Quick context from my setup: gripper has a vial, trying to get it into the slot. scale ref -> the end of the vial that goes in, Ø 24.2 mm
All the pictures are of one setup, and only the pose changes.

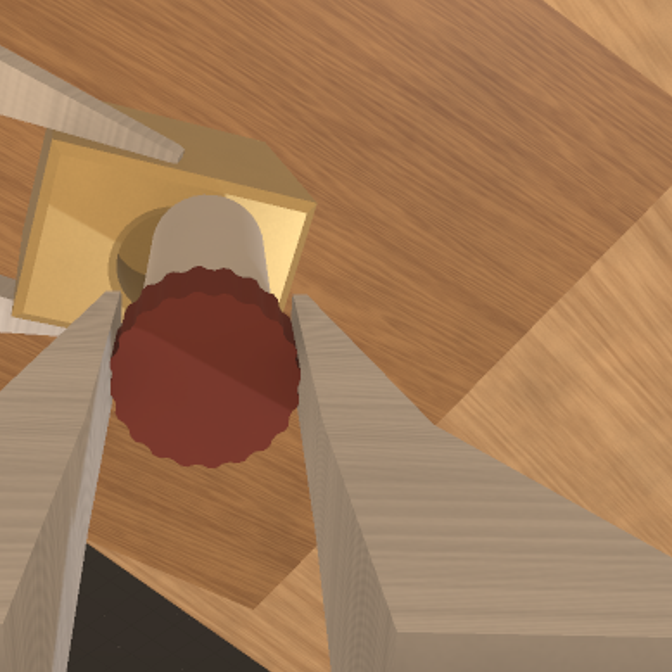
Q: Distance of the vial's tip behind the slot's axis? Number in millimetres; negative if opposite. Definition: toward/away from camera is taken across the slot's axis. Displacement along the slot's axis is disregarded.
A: -5

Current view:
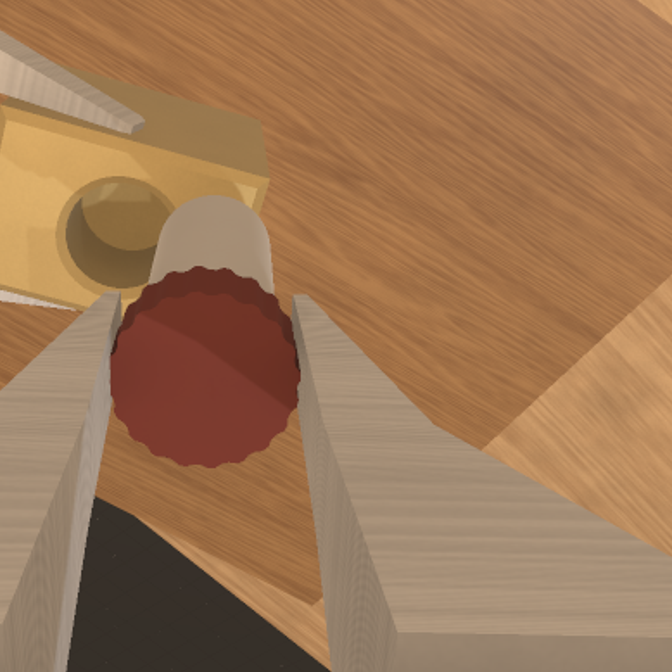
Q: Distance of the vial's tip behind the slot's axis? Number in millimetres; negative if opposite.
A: -5

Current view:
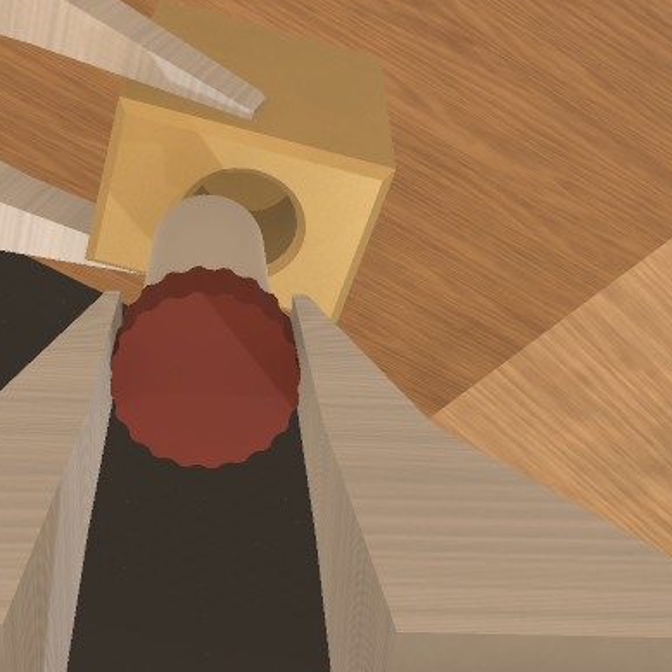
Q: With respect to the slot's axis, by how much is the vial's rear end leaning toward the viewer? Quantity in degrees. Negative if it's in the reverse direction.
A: 13
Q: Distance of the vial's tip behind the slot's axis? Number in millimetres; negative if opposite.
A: 1

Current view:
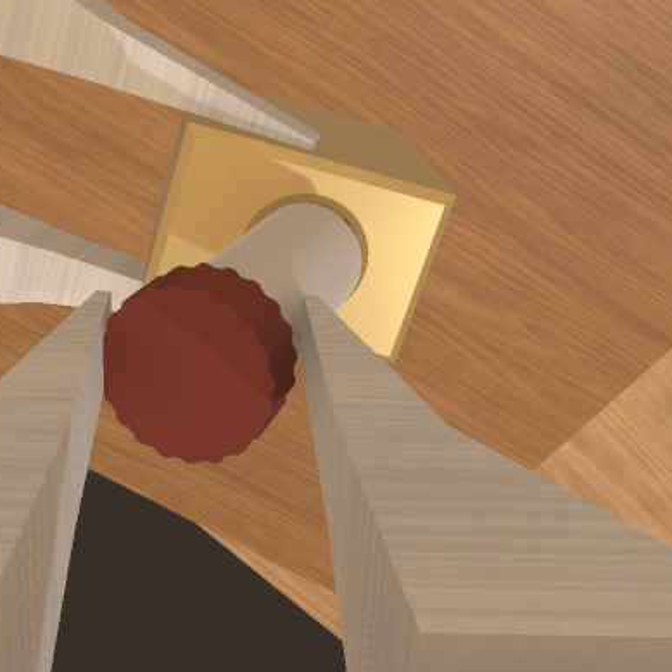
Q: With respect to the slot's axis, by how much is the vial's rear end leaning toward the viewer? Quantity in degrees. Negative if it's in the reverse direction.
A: 7
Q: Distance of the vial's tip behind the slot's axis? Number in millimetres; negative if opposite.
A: -3

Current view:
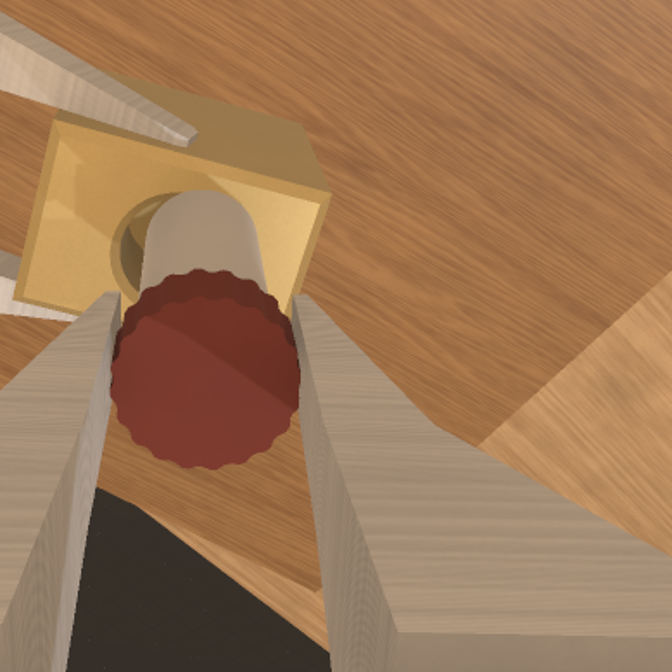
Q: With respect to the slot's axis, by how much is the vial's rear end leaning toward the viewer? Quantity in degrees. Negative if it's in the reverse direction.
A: 0
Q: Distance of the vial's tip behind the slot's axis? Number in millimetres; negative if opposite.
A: -4

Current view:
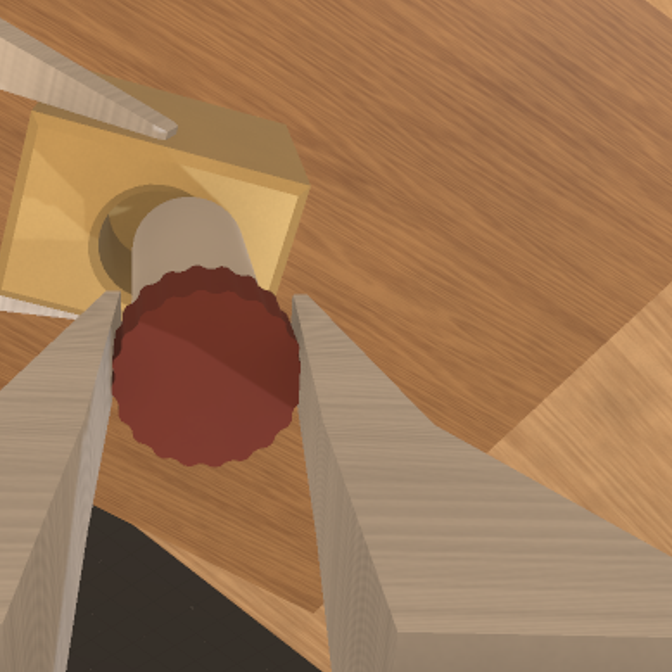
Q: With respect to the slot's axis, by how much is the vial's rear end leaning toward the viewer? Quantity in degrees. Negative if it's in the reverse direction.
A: 1
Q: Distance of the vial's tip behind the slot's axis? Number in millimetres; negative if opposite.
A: -1

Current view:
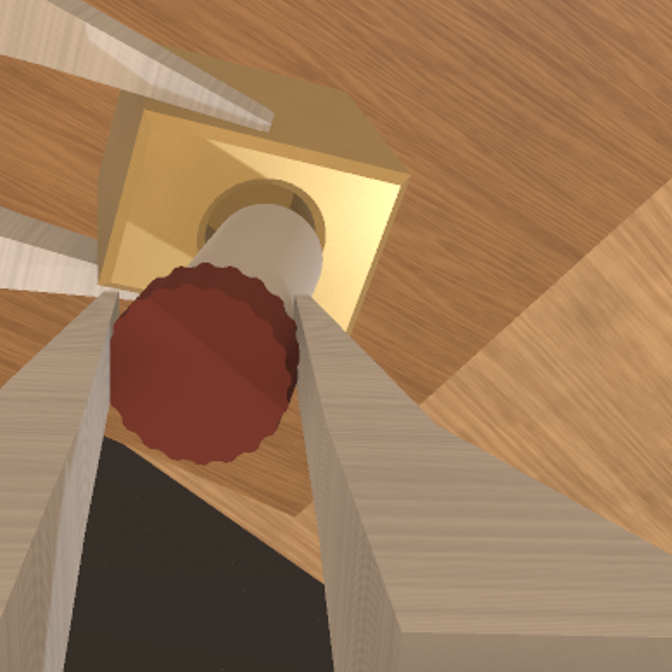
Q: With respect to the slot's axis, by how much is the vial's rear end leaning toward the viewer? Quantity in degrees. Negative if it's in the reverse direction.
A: 14
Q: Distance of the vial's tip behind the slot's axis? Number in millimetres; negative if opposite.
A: 0

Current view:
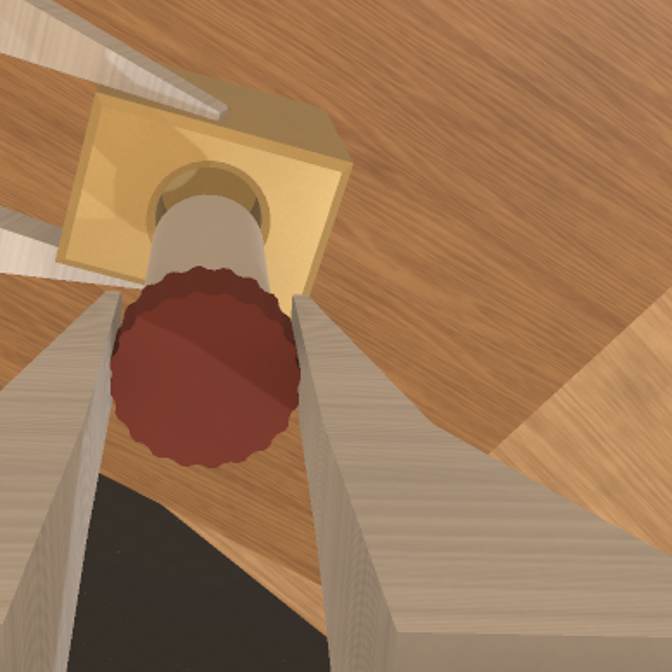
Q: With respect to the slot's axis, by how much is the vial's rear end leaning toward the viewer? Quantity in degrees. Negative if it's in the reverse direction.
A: 0
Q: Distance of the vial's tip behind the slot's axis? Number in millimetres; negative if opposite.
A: 0
